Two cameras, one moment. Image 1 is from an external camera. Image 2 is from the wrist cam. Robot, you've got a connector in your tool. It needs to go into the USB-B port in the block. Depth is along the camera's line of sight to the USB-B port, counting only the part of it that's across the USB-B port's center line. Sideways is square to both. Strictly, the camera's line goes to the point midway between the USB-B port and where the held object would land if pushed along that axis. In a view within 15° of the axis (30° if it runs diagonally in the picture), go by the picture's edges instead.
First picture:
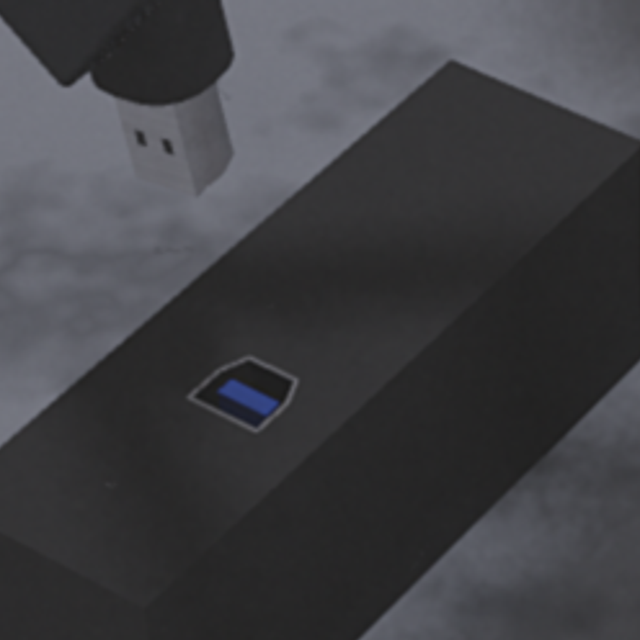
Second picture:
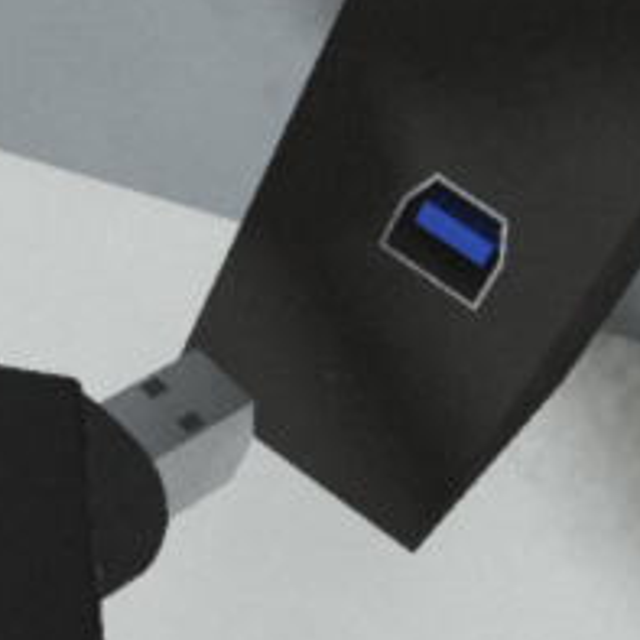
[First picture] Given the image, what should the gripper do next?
Swing the connector's rear end 7° to the right and 6° nearer to the camera, pivoting on its leading end. Shift the connector 3 mm to the right and 1 mm nearer to the camera. Then slide it straight in.

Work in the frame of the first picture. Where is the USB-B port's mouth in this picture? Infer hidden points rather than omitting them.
(248, 391)

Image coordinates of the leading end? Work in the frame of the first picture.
(190, 169)

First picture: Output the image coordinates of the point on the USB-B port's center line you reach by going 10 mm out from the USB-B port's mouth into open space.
(240, 320)

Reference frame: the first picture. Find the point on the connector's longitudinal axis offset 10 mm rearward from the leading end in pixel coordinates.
(168, 86)

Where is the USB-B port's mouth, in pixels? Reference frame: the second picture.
(449, 237)

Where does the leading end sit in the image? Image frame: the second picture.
(210, 408)

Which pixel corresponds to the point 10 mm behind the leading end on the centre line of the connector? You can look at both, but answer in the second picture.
(113, 465)

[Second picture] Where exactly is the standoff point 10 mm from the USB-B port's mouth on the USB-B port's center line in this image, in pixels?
(389, 293)

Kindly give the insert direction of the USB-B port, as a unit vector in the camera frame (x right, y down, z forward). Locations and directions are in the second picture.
[0.59, -0.48, 0.64]

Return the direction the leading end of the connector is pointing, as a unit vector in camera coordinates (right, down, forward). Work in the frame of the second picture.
[0.71, -0.39, 0.59]

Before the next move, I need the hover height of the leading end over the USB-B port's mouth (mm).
30

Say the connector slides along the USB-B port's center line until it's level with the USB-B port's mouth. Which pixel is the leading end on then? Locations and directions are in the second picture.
(407, 229)

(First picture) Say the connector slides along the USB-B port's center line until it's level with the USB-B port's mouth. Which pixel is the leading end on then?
(214, 388)

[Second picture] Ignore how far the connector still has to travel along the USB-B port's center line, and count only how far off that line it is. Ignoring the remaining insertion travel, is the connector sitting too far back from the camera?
Yes.

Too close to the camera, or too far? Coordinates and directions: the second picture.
Too far.
